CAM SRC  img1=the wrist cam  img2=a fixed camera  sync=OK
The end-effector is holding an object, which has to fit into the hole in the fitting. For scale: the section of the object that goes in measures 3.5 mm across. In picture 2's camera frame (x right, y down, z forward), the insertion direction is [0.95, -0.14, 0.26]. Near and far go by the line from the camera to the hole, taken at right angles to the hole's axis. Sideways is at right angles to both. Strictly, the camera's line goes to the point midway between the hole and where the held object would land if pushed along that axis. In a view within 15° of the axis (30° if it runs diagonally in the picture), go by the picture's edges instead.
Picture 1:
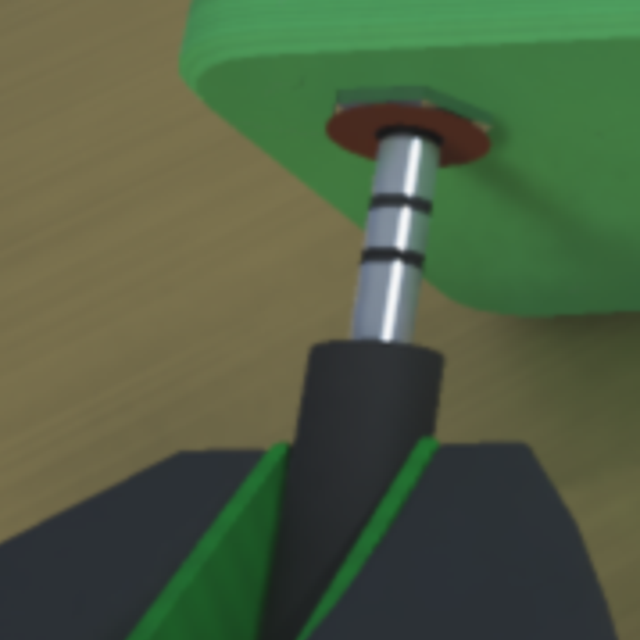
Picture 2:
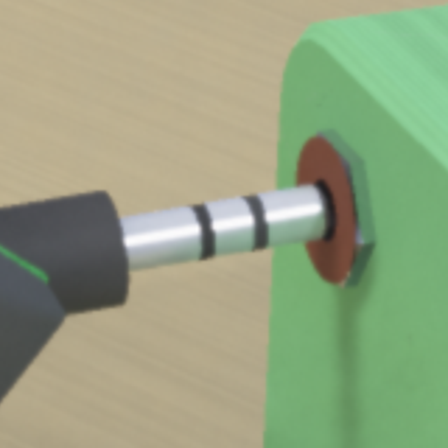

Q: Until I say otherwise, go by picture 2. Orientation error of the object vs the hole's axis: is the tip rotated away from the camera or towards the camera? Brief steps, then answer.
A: If it were straight, the object would be seen about 68° from end-on
It's seen about 72° from end-on
Its back end leans 72 - 68 = 4° away from the camera, so its tip points towards the camera
Answer: Towards

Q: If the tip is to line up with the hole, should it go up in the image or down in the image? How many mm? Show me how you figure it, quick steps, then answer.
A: Tip at (322, 210), hole at (324, 210)
Gap along the axis ≈ 0.2 mm
Pushed straight in, it lands at (325, 210)
Its miss has a component of 0.3 px down in the image
Scale that way ≈ 15.78 px/mm
Offset = 0.3 / 15.78 = 0.0 mm
Answer: 0.0 mm

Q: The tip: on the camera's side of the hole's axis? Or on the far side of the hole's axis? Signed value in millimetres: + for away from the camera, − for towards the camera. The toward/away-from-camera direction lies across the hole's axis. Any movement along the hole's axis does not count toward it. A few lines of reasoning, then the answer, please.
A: Picture 2: tip at (322, 210), hole at (324, 210)
Picture 1: tip at (411, 140), hole at (409, 137)
Let g be the gap along the axis, d the offset away from picture 2's camera, and s the offset downward in picture 2
s ≈ 0.0 mm
In picture 2 it looks 0.2 mm out along the axis: 0.93 g + 0.37 d = 0.2
In picture 1 it looks 0.1 mm across the axis (right is positive): -0.59 d + 0.81 s = 0.1
Solving: g = 0.3 mm, d = -0.2 mm
Answer: -0.2

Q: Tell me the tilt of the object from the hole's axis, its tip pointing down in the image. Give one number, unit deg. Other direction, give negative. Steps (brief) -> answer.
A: Tip at (322, 210)
10 mm back along its center line: (172, 237)
If it were straight, that would be at (174, 232)
The difference has a component of 4.5 px down in the image
At about 15.95 px/mm, that's 4.5 / 15.95 = 0.3 mm
Its back end leans asin(0.3 / 10) = 2° that way, so its tip points up in the image
Answer: -2
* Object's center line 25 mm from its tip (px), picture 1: (350, 538)
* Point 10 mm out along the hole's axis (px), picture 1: (389, 284)
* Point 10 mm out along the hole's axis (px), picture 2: (177, 231)
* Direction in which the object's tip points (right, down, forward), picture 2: [0.96, -0.17, 0.20]
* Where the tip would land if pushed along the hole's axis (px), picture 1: (411, 136)
